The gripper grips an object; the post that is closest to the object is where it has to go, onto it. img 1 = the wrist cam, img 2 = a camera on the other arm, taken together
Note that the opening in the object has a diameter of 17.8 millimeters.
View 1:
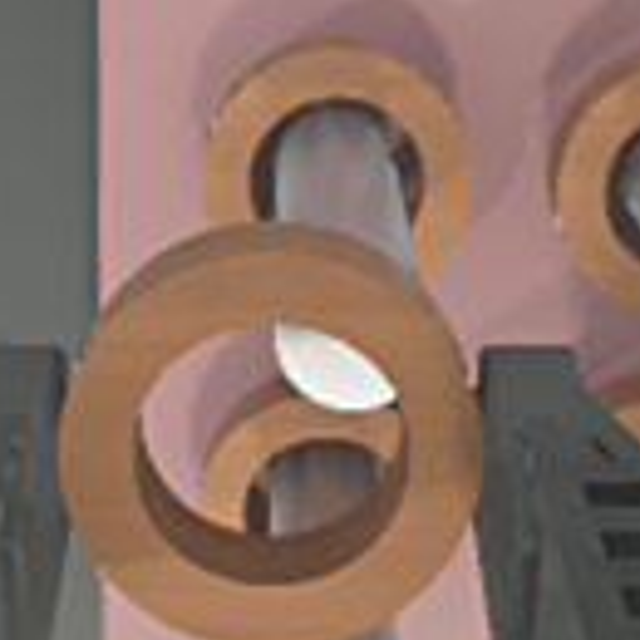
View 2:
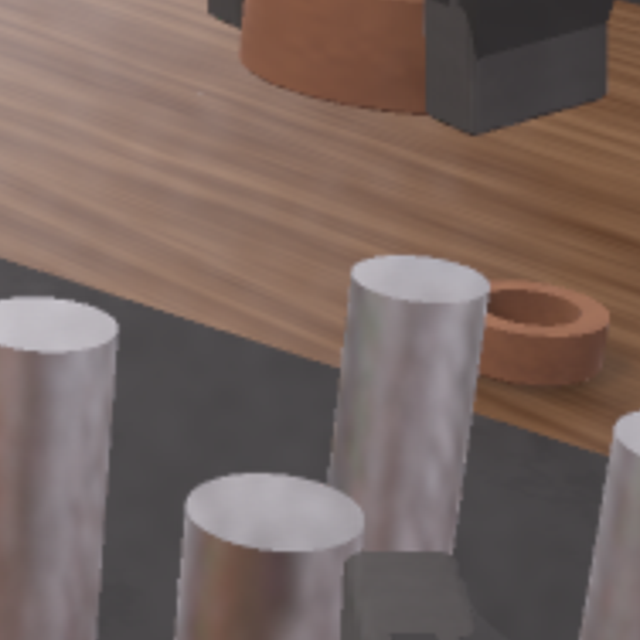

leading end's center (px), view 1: (271, 413)
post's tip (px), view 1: (354, 334)
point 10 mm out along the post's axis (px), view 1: (358, 377)
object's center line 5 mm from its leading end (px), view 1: (271, 438)
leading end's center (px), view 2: (397, 74)
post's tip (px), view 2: (420, 278)
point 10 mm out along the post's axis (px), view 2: (434, 166)
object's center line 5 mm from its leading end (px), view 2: (405, 16)
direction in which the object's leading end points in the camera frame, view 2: [-0.08, 0.92, 0.39]
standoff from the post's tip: 16.4 mm
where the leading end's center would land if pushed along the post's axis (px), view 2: (375, 256)
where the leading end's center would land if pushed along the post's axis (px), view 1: (273, 340)
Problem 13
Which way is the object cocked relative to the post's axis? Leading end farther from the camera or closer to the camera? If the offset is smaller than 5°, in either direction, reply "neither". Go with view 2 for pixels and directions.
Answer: neither
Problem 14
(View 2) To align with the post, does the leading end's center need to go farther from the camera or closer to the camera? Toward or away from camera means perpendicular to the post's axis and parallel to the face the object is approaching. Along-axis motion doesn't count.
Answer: closer
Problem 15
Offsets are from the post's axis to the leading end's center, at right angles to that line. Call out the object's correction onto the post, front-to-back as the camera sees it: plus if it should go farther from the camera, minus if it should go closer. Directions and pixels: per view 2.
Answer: -4.6 mm
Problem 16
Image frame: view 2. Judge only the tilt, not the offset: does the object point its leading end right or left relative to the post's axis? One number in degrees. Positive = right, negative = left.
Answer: -1
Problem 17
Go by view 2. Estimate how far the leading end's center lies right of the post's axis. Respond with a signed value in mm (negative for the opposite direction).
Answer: -4.0
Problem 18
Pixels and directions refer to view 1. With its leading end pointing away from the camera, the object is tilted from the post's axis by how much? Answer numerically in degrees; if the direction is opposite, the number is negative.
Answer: 1
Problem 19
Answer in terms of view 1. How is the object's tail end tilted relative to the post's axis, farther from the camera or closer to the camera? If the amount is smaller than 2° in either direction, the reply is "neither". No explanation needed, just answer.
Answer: neither
